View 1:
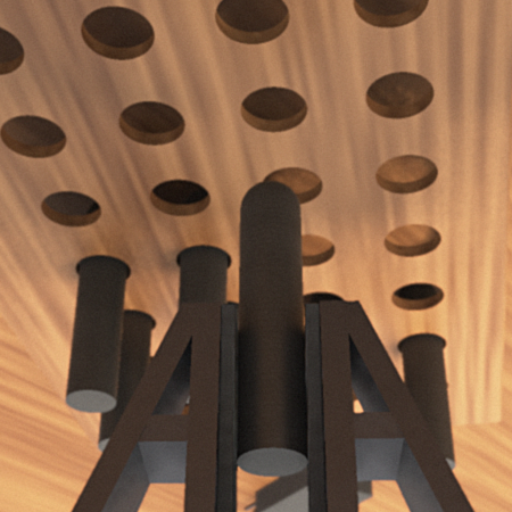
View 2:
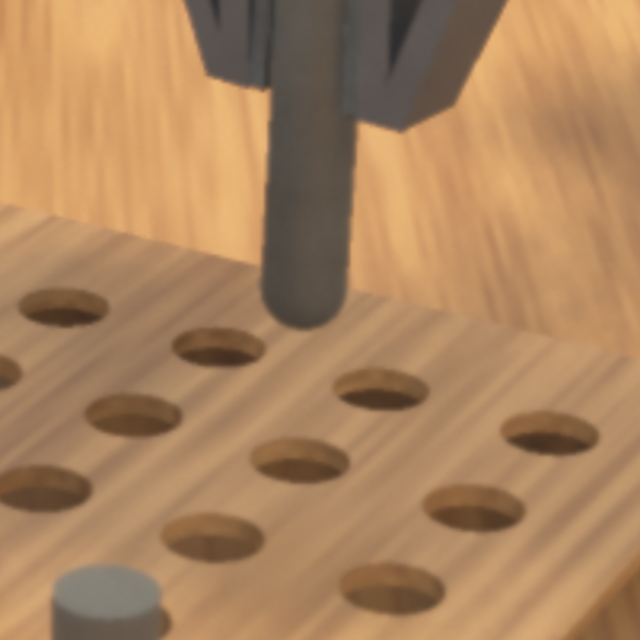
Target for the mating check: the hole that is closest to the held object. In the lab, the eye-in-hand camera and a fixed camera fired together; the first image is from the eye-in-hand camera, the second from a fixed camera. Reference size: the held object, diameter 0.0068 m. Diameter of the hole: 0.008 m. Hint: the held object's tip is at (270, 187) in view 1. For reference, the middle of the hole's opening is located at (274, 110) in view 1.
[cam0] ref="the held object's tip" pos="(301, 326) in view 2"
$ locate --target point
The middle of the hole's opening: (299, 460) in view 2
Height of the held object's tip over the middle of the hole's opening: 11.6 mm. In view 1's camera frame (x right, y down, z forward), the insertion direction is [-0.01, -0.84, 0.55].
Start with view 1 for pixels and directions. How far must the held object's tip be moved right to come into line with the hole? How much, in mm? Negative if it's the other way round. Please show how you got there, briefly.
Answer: Tip at (270, 187), hole at (274, 110)
Gap along the axis ≈ 11.6 mm
Pushed straight in, it lands at (269, 110)
Its miss has a component of 4.2 px left
Scale that way ≈ 8.41 px/mm
Offset = 4.2 / 8.41 = 0.5 mm
Answer: 0.5
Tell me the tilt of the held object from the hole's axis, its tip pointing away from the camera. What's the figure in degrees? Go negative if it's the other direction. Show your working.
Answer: If it were straight, the held object would be seen about 52° from end-on
It's seen about 52° from end-on
Its back end leans 52 - 52 = 0°
Answer: 0
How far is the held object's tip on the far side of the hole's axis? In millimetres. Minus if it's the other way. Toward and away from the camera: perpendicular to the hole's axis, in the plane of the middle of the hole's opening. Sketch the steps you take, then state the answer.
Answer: View 1: tip at (270, 187), hole at (274, 110)
View 2: tip at (301, 326), hole at (299, 460)
Let g be the gap along the axis, d the offset away from view 1's camera, and s the offset to the right in view 1
s ≈ -0.5 mm
In view 1 it looks 8.6 mm out along the axis: 0.74 g + 0.67 d = 8.6
In view 2 it looks 10.4 mm out along the axis: 0.89 g - 0.38 d - 0.25 s = 10.4
Solving: g = 11.6 mm, d = 0.1 mm
Answer: 0.1
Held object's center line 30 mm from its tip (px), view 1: (272, 429)
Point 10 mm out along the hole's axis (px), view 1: (274, 176)
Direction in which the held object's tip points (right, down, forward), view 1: [-0.01, -0.83, 0.55]
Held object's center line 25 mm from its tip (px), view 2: (319, 23)
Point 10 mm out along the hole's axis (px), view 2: (306, 346)
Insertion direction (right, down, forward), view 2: [-0.01, 0.90, 0.44]
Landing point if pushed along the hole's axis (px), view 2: (294, 458)
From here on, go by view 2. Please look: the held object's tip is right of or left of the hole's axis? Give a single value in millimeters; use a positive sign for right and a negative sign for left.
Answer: -0.4
